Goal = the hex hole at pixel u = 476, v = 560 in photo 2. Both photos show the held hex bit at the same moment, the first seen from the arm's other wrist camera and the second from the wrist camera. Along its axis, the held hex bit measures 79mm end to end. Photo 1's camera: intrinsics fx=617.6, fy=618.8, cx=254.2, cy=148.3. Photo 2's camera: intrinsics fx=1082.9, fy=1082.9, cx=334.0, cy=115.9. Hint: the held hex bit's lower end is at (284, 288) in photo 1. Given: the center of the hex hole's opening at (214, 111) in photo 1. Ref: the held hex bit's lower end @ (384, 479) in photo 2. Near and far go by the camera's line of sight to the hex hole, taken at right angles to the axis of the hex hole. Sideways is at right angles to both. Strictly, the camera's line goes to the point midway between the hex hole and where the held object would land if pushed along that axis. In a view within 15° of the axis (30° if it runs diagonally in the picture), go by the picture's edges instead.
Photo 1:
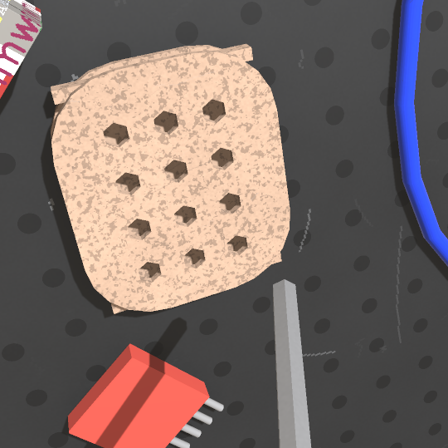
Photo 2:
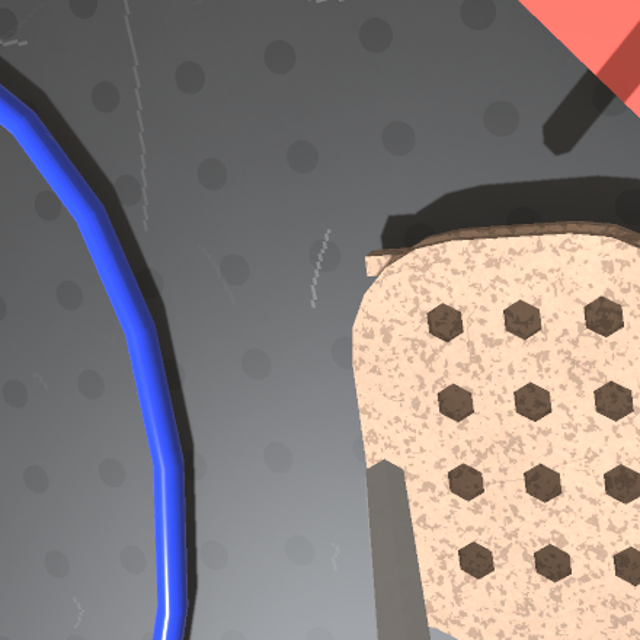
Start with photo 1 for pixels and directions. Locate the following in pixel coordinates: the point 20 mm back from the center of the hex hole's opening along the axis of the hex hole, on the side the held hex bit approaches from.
(240, 140)
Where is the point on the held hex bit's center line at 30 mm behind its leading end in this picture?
(292, 409)
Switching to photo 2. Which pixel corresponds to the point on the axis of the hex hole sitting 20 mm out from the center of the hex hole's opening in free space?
(445, 638)
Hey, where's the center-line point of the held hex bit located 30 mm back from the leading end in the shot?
(399, 615)
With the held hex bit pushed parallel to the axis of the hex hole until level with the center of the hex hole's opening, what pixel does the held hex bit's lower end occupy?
(447, 378)
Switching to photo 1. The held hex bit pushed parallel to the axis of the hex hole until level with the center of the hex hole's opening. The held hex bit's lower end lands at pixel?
(235, 215)
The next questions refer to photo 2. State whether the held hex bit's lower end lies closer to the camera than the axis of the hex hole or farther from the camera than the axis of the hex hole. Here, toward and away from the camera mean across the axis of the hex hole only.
Closer
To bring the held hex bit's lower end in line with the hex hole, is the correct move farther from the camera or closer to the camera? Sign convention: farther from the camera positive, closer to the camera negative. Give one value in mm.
+23.5
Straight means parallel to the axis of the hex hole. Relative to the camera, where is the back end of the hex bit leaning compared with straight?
Toward the camera
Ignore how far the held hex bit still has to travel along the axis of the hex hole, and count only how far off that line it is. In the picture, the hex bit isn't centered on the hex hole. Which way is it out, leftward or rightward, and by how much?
Leftward, 14.9 mm
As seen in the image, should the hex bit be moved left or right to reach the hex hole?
Right
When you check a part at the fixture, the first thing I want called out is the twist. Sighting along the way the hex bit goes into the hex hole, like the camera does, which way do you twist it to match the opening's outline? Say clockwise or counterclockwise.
counterclockwise
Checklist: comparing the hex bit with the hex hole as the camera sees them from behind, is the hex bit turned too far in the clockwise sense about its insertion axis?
Yes
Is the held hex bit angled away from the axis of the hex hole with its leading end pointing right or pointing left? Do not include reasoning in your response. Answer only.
Left
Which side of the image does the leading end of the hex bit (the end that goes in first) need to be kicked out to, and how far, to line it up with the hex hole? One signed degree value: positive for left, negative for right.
-16°
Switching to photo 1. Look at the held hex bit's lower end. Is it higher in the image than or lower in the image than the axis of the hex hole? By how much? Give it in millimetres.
Lower, 27.4 mm
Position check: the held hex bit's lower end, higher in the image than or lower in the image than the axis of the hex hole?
Lower
